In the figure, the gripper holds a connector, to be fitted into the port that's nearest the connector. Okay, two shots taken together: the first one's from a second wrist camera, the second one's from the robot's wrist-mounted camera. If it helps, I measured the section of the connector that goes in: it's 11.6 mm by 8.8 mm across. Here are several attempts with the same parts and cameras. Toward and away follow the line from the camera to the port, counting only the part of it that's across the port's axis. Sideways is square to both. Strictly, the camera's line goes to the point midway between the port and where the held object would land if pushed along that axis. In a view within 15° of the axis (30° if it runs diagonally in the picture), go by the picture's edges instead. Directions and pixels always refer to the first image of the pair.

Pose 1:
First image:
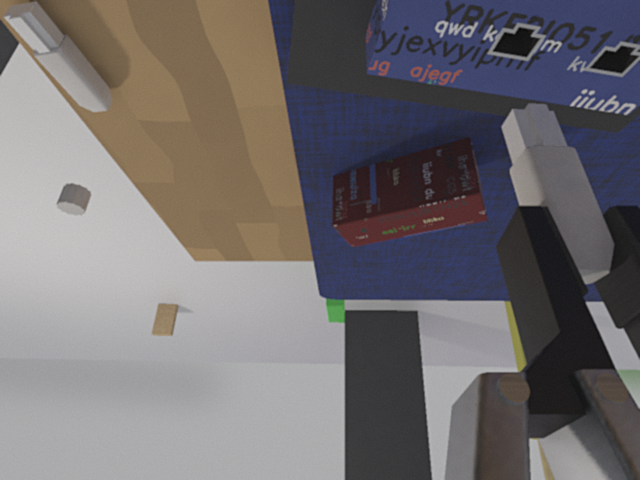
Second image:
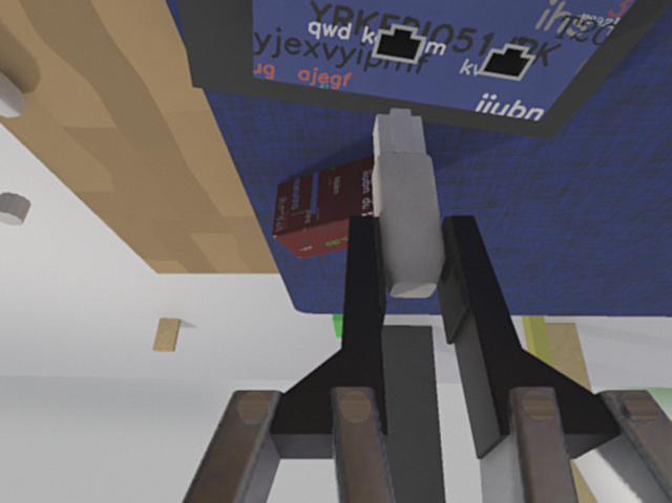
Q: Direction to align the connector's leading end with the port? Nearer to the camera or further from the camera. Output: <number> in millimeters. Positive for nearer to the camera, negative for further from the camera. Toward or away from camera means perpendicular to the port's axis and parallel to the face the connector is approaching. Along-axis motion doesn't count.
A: 1.7

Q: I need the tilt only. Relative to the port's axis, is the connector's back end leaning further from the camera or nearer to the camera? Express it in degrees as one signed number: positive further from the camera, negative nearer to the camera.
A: 0

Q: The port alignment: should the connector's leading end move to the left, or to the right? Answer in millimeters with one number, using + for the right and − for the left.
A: 2.6

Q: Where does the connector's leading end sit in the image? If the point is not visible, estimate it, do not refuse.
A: [526, 118]

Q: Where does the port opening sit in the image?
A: [515, 44]

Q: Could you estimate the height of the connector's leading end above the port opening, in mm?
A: 27.6 mm

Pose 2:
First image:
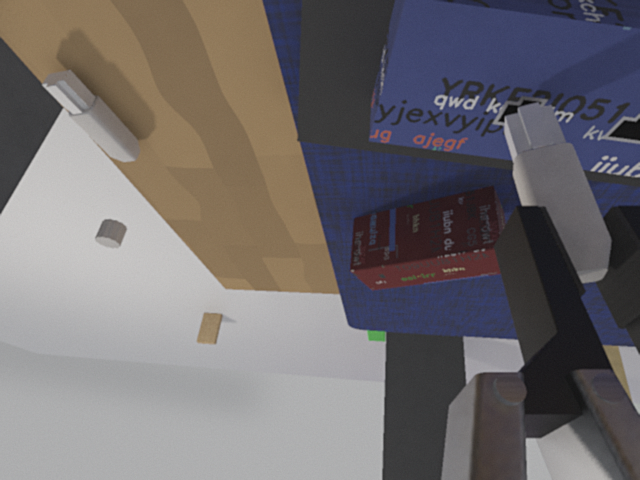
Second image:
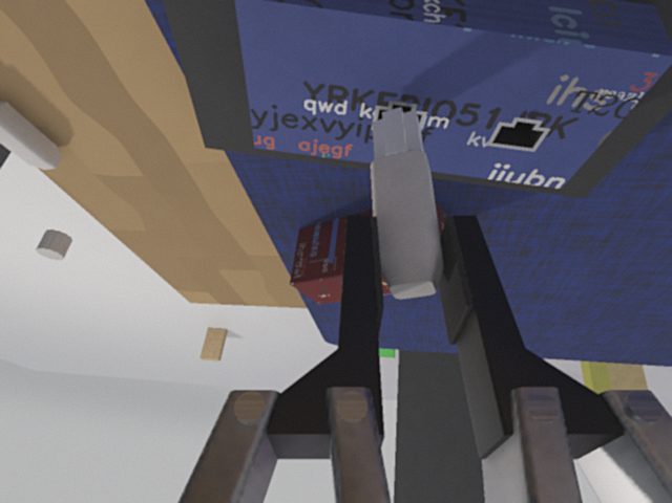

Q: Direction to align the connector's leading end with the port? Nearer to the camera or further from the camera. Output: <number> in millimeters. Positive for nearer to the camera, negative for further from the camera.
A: -2.9

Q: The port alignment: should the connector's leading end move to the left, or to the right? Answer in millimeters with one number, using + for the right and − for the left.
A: -0.8

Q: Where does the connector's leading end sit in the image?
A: [526, 118]

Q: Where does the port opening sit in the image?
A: [522, 115]

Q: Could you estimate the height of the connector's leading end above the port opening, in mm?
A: 4.2 mm

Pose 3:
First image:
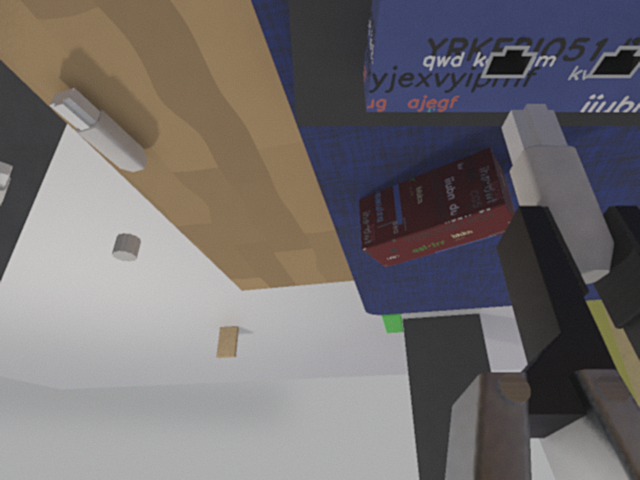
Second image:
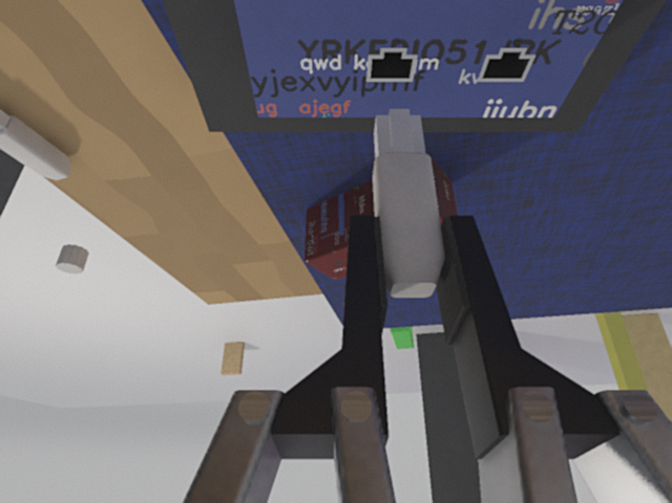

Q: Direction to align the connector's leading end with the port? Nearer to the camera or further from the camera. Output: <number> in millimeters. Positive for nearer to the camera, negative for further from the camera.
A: 0.0

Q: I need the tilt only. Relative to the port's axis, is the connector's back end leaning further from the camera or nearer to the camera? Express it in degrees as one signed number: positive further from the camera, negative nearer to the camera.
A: 0

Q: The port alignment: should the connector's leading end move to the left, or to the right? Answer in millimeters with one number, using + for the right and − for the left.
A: 0.0

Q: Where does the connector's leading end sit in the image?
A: [526, 118]

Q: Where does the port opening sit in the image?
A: [508, 65]

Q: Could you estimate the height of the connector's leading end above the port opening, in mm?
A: 22.6 mm
